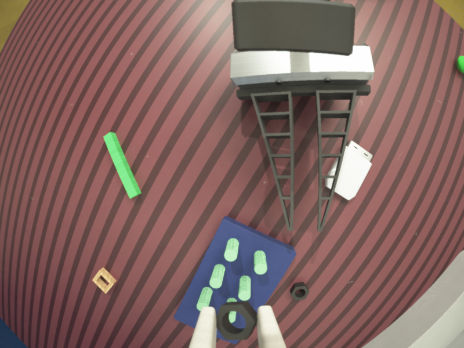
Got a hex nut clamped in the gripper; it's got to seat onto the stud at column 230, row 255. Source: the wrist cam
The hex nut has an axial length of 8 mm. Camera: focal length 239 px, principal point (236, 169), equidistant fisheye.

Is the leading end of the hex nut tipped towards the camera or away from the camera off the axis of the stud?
away
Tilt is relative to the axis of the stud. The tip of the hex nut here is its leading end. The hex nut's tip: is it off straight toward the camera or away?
Away, by 20.5°.
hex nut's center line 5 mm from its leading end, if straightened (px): (239, 324)
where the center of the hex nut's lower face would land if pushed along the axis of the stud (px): (244, 252)
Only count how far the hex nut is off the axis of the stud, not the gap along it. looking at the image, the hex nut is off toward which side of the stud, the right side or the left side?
the right side
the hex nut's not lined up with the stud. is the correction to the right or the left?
to the left
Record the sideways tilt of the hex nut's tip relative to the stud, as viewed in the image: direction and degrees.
Right, 18.3°
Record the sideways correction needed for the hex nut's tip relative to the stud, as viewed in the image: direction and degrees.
Left, 18.3°
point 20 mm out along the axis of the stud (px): (228, 267)
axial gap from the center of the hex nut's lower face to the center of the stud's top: 79 mm
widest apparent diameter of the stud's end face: 13 px
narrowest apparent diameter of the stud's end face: 11 px
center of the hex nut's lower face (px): (240, 317)
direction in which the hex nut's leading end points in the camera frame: [0.32, 0.33, 0.89]
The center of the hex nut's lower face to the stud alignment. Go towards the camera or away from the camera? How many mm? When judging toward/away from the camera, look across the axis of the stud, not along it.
away, 4 mm
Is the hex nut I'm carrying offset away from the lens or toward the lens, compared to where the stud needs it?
It's offset toward the lens.
